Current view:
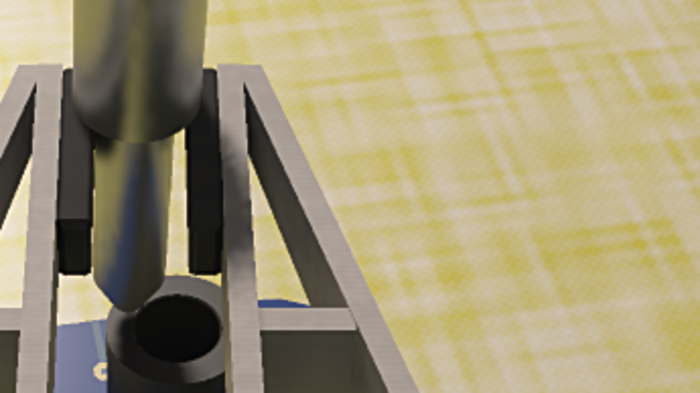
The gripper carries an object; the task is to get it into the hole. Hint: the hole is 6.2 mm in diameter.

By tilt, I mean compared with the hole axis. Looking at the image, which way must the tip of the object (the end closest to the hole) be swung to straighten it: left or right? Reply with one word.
right
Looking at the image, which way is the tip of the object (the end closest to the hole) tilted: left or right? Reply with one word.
left
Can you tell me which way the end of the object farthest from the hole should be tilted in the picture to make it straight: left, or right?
Left
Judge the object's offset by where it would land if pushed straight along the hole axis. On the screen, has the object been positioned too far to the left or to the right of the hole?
It has been positioned too far to the left.
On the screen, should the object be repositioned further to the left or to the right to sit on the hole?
It should be repositioned further to the right.
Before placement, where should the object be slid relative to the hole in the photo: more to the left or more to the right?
It should be slid more to the right.
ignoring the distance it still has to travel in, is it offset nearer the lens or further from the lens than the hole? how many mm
further from the lens, 2 mm
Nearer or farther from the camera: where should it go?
nearer
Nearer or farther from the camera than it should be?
farther
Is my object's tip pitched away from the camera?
Yes.
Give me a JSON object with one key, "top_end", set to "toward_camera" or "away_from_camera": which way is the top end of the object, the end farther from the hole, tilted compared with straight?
{"top_end": "toward_camera"}
